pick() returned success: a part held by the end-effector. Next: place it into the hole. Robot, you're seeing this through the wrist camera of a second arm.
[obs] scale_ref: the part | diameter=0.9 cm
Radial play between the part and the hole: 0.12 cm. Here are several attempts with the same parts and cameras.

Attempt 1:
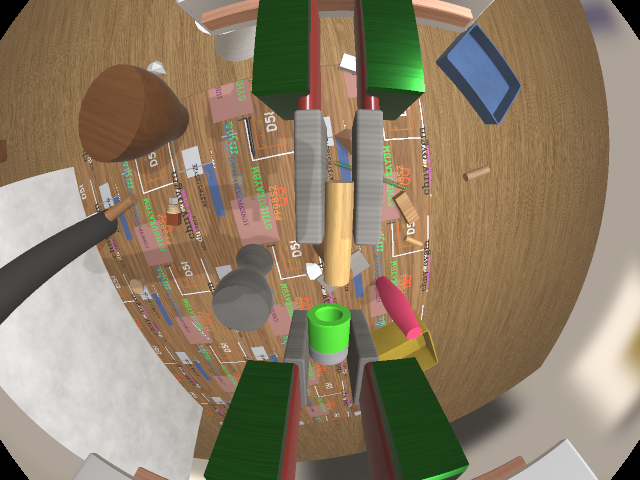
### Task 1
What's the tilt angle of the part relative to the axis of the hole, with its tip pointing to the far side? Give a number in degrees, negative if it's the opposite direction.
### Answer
5
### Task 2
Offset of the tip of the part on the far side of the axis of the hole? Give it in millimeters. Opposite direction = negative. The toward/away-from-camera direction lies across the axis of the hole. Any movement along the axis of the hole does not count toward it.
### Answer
-10.8
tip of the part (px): (336, 280)
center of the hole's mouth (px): (329, 313)

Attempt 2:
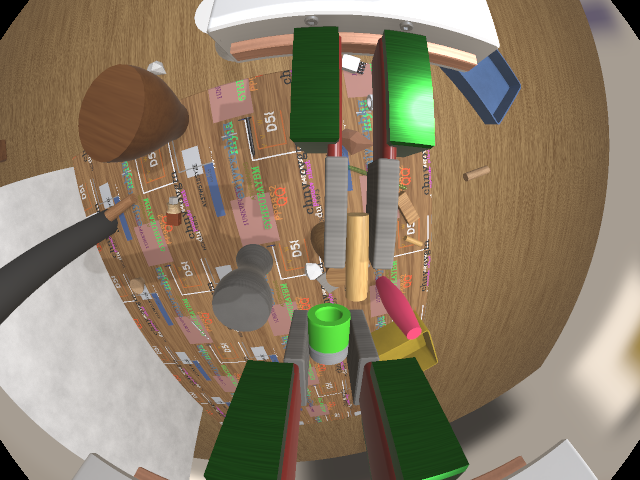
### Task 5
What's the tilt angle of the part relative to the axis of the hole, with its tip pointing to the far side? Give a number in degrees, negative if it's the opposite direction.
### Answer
2
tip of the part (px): (356, 295)
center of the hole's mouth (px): (329, 313)

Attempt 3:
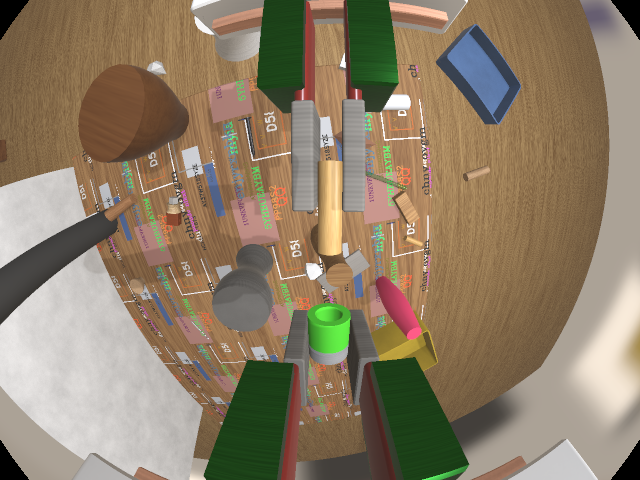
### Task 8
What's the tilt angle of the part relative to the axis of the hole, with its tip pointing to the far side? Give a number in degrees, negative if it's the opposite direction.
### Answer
0
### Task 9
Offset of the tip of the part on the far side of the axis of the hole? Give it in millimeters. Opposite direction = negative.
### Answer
0.0
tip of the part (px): (329, 251)
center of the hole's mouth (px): (329, 313)

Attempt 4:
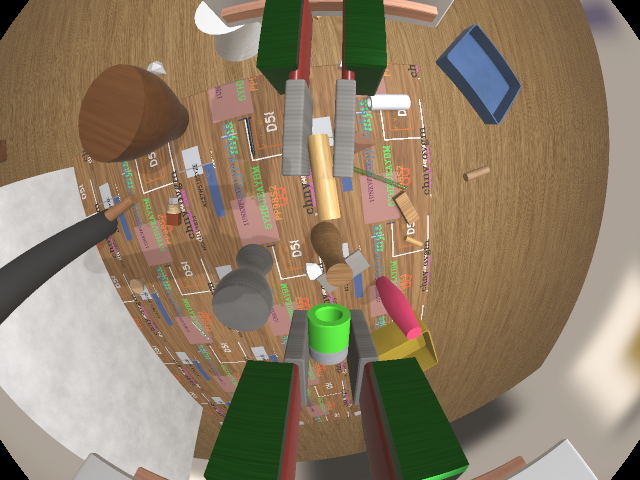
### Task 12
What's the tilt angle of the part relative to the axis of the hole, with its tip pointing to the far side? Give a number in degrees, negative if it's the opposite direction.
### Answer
-7
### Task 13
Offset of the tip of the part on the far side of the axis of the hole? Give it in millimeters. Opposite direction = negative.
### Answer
6.3
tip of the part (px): (329, 219)
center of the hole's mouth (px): (329, 313)

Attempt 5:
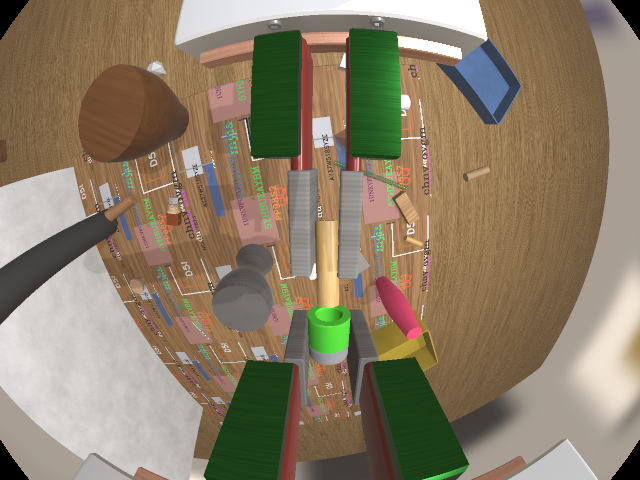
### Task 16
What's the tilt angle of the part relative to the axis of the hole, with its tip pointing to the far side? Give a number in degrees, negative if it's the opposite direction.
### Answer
-9
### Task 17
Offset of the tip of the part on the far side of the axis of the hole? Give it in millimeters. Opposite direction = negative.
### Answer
-1.8
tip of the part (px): (328, 303)
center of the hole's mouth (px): (329, 313)

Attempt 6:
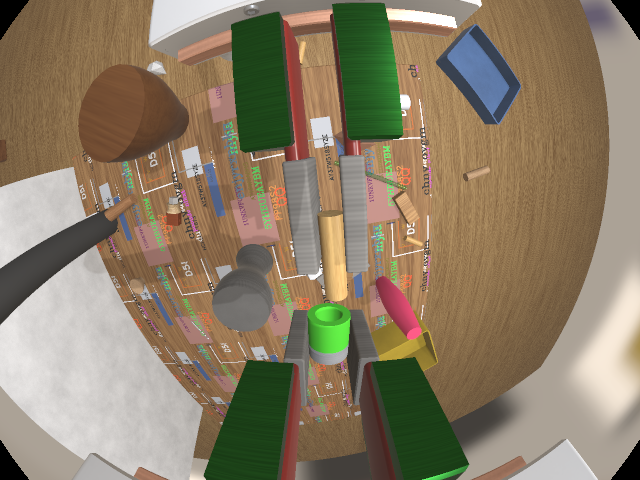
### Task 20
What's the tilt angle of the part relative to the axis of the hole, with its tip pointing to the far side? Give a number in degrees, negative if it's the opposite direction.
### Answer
7
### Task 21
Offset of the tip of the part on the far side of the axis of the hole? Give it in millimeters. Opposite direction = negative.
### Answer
-1.4
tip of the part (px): (336, 294)
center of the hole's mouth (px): (329, 313)

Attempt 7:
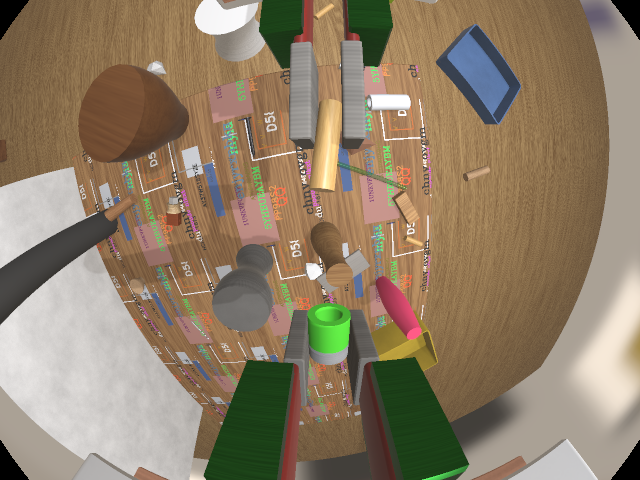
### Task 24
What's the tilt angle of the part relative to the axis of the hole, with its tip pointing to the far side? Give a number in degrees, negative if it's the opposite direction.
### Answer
-11
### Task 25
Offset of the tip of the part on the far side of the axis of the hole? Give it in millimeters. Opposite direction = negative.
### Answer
-3.4
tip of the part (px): (321, 190)
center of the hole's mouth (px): (329, 313)

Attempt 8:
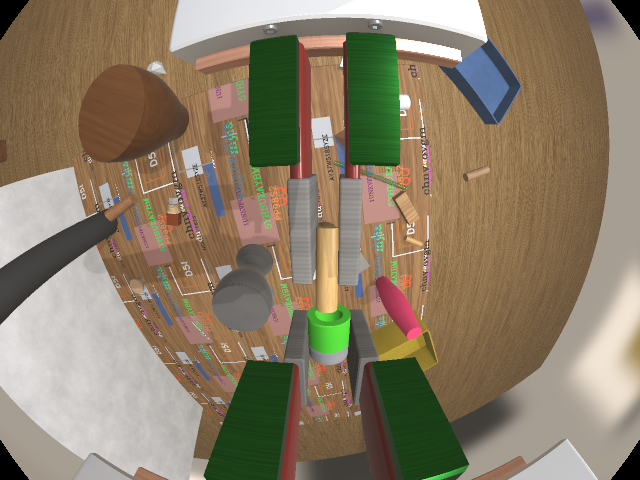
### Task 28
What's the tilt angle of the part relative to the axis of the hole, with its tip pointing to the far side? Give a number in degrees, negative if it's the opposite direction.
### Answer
-6
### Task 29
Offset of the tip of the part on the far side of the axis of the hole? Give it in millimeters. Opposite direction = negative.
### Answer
-1.3
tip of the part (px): (326, 308)
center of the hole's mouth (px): (329, 313)
